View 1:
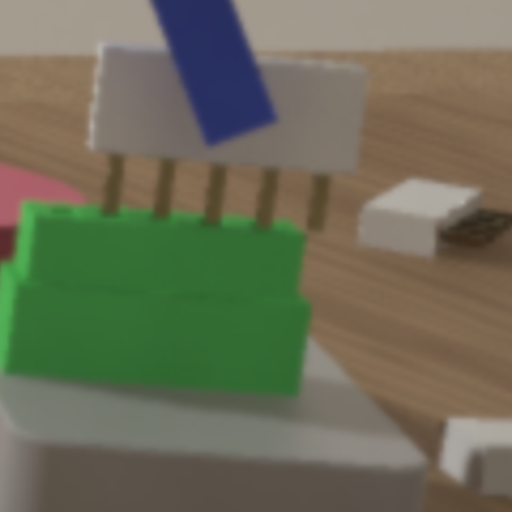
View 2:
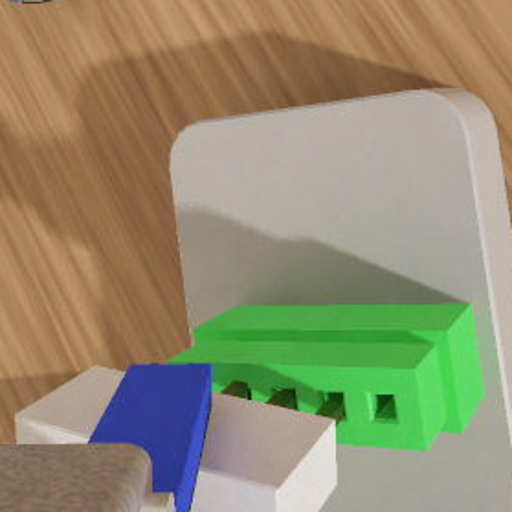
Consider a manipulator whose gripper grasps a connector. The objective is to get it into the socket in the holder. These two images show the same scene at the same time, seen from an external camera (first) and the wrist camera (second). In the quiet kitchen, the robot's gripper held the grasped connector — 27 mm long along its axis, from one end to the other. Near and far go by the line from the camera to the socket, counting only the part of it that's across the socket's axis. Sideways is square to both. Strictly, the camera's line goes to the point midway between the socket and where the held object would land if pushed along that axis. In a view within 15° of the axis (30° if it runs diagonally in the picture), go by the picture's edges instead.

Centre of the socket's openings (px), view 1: [163, 217]
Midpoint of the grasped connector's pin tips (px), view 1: [212, 221]
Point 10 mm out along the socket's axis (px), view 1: [171, 157]
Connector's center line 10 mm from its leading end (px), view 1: [219, 159]
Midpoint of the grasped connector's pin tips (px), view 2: [241, 388]
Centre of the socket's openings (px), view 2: [285, 402]
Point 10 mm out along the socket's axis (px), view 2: [252, 429]
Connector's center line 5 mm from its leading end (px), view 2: [224, 403]
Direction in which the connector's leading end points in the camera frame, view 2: [0.45, -0.07, 0.89]
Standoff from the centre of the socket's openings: 0.04 cm
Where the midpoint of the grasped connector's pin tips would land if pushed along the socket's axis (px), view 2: [242, 387]
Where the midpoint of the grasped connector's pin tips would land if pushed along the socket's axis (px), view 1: [211, 224]

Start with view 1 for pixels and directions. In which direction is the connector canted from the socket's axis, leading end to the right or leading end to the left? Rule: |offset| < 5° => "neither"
neither

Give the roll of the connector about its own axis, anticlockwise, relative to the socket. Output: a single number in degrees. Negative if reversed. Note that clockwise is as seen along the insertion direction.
-9

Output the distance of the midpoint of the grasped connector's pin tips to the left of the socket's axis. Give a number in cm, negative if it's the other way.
-0.76

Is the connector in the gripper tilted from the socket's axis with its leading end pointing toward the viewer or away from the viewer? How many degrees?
Toward, 4°

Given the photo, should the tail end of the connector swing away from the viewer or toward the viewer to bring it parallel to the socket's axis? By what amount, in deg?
Toward, 4°

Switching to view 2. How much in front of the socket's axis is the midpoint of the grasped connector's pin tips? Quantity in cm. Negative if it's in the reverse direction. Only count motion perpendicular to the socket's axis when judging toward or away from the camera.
-0.52

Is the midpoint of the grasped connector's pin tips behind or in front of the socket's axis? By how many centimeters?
Behind, 0.52 cm
